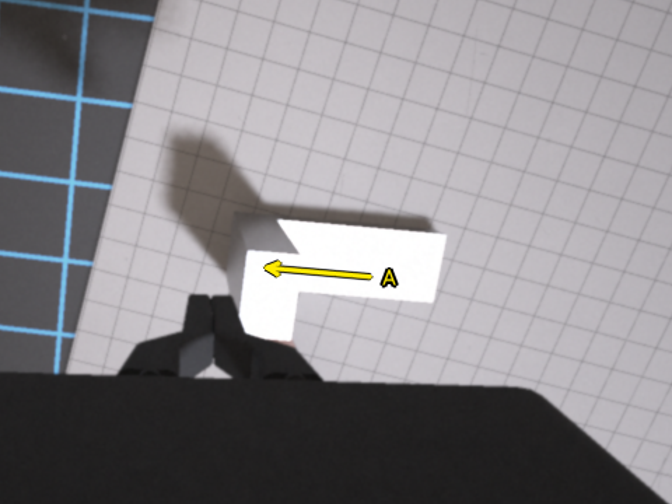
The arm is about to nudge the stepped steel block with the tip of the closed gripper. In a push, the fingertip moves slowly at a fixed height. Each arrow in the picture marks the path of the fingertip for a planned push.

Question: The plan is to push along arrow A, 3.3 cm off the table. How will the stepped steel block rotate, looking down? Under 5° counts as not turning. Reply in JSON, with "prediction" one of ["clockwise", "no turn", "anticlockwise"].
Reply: {"prediction": "no turn"}
